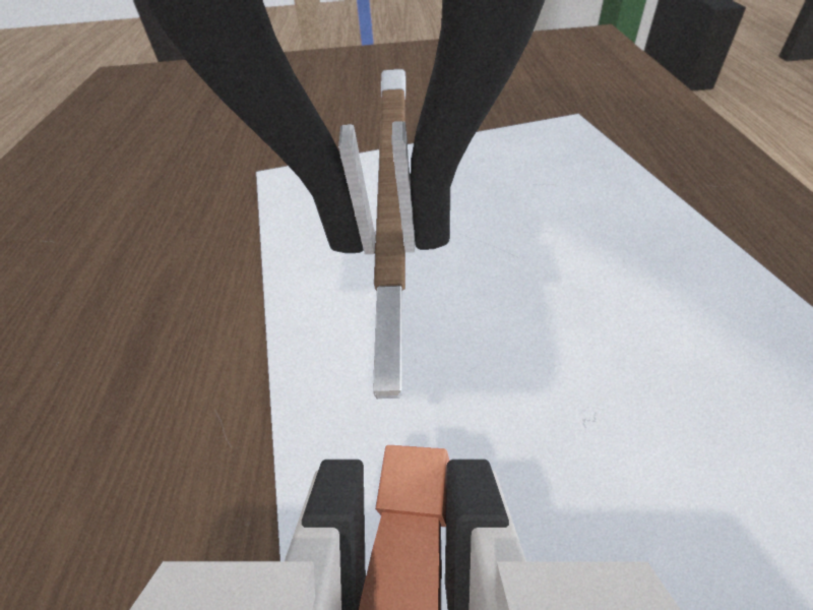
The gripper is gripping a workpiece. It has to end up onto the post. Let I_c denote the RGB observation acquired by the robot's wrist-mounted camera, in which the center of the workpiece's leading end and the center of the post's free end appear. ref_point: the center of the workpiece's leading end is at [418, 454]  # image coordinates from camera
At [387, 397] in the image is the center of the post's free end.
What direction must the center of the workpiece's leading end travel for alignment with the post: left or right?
left
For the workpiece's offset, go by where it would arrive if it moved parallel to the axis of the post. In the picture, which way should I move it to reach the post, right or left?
left
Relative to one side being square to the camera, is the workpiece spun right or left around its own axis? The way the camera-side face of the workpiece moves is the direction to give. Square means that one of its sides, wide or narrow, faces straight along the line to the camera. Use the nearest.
left
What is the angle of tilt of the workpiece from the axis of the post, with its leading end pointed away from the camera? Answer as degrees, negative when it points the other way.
4
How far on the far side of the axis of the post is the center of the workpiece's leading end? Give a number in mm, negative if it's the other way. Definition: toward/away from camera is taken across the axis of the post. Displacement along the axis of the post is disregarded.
0.7
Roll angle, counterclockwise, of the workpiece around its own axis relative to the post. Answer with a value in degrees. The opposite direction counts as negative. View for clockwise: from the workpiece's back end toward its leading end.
6
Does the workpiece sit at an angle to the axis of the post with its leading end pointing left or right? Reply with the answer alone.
right
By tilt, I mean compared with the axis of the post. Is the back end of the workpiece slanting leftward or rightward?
It slants leftward.
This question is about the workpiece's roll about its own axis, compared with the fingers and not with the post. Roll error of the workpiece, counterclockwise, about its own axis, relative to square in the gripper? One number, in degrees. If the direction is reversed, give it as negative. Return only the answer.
10
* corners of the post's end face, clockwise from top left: [374, 395], [399, 394], [400, 398], [376, 399]
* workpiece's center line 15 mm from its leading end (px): [407, 550]
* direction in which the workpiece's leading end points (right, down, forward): [0.13, -0.79, 0.60]
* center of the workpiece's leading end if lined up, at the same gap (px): [386, 453]
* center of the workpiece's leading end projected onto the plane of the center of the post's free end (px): [417, 398]
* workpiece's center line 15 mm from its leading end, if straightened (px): [420, 551]
